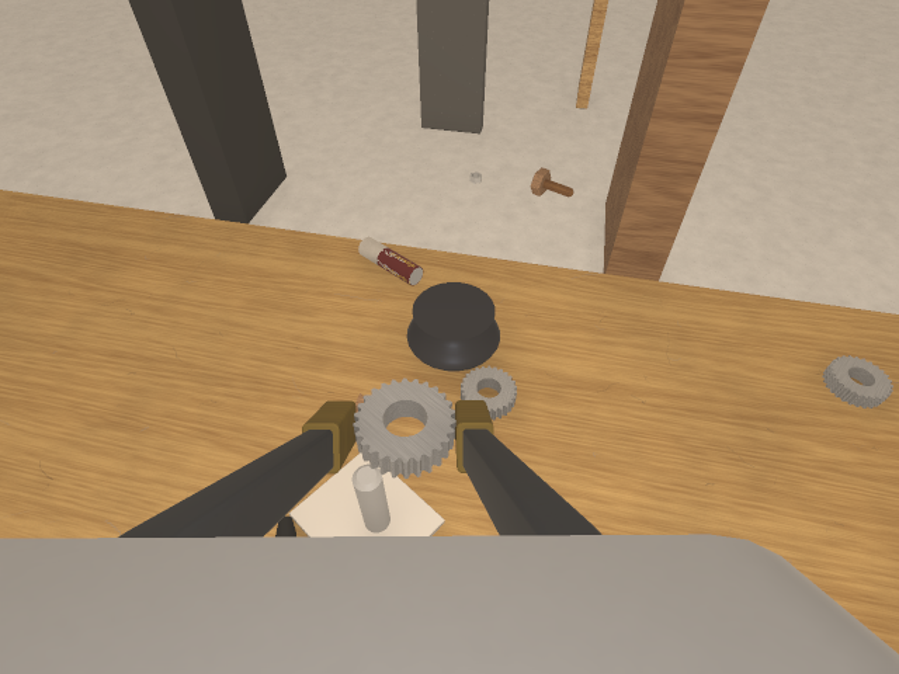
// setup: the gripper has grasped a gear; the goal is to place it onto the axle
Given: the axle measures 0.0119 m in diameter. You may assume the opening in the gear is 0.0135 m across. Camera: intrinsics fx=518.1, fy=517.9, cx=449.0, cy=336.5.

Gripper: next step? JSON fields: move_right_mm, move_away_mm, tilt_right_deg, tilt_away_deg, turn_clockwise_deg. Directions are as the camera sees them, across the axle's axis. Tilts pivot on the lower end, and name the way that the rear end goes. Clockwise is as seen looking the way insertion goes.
{"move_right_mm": -16.0, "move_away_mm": 15.1, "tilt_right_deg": -2, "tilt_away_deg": -1, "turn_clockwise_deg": 0}
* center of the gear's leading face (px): x=405, y=434
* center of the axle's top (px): x=366, y=475
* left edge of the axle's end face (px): x=356, y=477
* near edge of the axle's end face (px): x=367, y=484
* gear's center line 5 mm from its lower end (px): x=405, y=425
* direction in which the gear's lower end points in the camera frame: [-0.04, 0.70, 0.71]
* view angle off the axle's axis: 29°
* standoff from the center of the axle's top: 4.75 cm
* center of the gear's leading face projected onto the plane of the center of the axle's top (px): x=413, y=501
